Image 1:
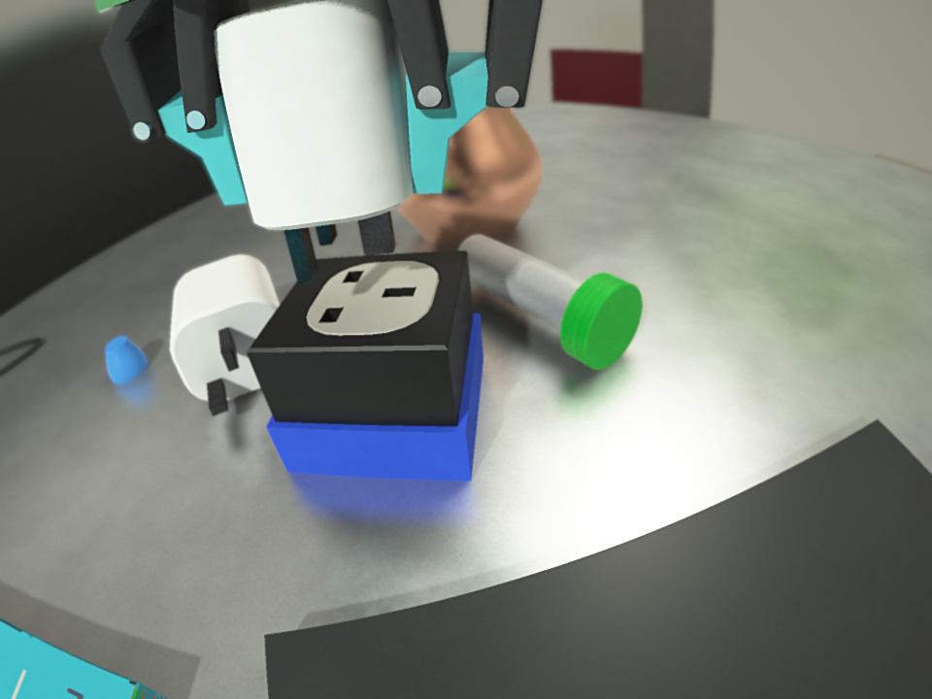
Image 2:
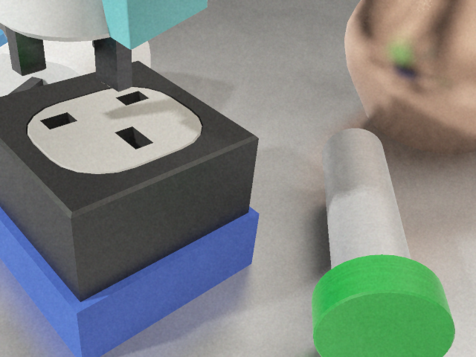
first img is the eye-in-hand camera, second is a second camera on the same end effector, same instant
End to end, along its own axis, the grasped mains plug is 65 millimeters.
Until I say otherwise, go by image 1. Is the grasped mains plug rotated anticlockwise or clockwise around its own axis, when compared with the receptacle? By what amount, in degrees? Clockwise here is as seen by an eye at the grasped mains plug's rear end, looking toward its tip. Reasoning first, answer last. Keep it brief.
Across its tip, its midline runs from (312, 259) to (395, 250)
Matched to the receptacle, that would run from (313, 257) to (394, 251)
So it's rolled about 5° anticlockwise
So: 5° anticlockwise

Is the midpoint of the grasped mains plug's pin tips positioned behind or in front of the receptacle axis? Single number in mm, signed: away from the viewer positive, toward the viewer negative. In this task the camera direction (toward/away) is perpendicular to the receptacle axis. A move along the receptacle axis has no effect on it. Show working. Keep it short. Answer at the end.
Image 1: tip at (353, 254), receptacle at (373, 293)
Image 2: tip at (94, 72), receptacle at (117, 124)
Let g be the gap along the axis, d the offset away from image 1's camera, and s the offset to the right in image 1
s ≈ -3.4 mm
In image 1 it looks 11.3 mm out along the axis: 0.88 g + 0.47 d + 0.01 s = 11.3
In image 2 it looks -4.8 mm across the axis (right is positive): 0.62 d + 0.79 s = -4.8
Solving: g = 14.7 mm, d = -3.4 mm
So: -3.4

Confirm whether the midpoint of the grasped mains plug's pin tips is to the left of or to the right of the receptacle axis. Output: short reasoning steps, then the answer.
Tip at (353, 254), receptacle at (373, 293)
Gap along the axis ≈ 14.6 mm
Pushed straight in, it lands at (363, 301)
Its miss has a component of 12.1 px to the left
Scale that way ≈ 3.53 px/mm
Offset = 12.1 / 3.53 = 3.4 mm
So: Left

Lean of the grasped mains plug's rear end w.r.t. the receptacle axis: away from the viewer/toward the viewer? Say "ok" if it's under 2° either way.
ok
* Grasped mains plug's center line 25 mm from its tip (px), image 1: (335, 164)
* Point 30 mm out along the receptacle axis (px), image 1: (354, 193)
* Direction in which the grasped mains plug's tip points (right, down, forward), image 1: [0.08, 0.80, 0.59]
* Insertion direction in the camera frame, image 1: [0.08, 0.80, 0.59]
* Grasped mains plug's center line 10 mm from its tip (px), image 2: (91, 32)
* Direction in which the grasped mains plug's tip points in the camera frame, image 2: [-0.09, 0.80, 0.59]
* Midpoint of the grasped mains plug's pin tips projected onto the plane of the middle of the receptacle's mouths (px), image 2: (97, 125)
